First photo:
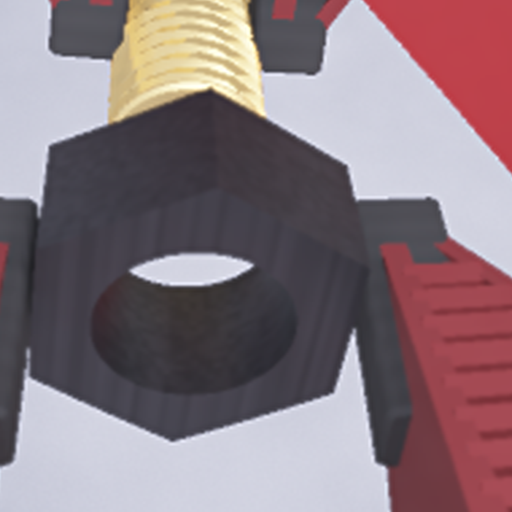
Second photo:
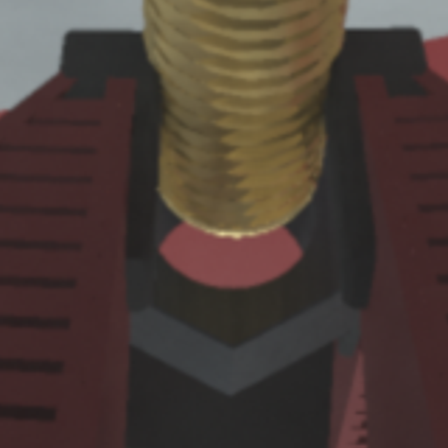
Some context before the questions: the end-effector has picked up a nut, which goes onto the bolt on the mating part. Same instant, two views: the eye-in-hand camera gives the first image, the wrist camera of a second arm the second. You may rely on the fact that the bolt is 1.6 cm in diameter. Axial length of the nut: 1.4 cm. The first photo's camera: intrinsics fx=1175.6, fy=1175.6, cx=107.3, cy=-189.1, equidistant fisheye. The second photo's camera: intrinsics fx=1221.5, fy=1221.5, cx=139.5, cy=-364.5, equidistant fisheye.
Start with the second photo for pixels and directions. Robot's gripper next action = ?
It's lined up and straight, so guide it straight on.

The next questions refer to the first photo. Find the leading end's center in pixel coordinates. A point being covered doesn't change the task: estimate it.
(189, 220)

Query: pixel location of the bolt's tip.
(188, 149)

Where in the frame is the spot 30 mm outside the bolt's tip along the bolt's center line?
(195, 389)

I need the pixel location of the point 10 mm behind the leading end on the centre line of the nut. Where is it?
(192, 298)

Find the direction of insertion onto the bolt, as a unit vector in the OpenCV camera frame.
[0.04, -0.37, 0.93]

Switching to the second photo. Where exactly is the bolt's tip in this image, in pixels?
(236, 166)

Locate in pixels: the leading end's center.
(232, 215)

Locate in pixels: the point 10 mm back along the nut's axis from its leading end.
(230, 258)

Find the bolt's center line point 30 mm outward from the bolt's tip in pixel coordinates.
(228, 290)

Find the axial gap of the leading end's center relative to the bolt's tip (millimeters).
10.3 mm

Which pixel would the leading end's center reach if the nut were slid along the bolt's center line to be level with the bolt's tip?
(235, 166)

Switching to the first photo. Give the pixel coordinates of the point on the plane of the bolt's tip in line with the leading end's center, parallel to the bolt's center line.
(187, 149)

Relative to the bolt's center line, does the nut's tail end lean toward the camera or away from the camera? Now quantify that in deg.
Toward, 1.3°

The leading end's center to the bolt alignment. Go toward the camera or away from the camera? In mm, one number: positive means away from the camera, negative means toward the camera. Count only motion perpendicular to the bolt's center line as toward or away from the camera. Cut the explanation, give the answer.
0.1

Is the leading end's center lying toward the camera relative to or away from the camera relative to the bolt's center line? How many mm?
Toward, 0.1 mm
